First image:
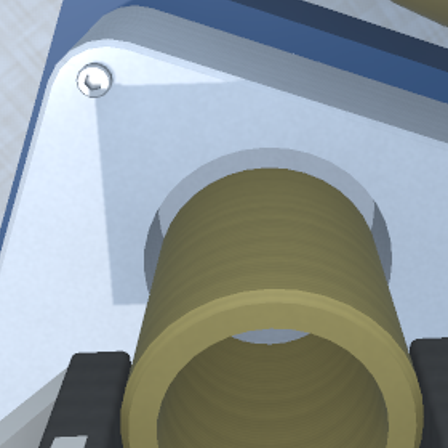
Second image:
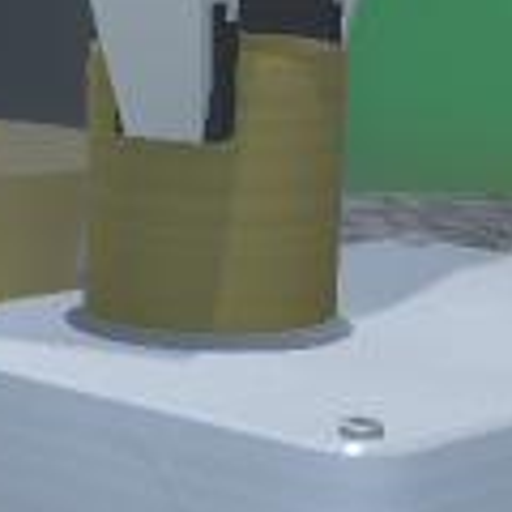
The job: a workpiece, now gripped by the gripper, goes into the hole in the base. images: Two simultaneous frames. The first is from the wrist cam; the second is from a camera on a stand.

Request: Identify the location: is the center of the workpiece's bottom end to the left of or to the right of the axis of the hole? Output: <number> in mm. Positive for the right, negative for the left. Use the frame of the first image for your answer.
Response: 0.0
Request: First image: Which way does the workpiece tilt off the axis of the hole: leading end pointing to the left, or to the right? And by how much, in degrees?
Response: 0.1° right
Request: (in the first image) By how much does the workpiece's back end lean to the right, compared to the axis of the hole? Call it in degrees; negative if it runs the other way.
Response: -0.1
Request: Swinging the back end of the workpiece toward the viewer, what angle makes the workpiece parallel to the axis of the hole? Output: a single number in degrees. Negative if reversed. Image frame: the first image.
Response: -0.7
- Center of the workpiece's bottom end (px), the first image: [268, 270]
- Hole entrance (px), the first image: [268, 264]
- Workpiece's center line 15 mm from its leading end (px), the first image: [270, 338]
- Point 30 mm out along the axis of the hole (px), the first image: [273, 425]
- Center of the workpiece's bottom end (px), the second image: [210, 308]
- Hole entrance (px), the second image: [209, 321]
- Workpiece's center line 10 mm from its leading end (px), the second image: [212, 220]
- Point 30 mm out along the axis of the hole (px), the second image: [220, 53]
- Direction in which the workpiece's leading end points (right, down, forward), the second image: [-0.03, 0.97, 0.24]
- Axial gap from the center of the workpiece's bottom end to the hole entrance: 1.6 mm
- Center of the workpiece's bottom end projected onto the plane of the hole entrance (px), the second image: [209, 321]
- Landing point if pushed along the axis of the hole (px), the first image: [268, 264]
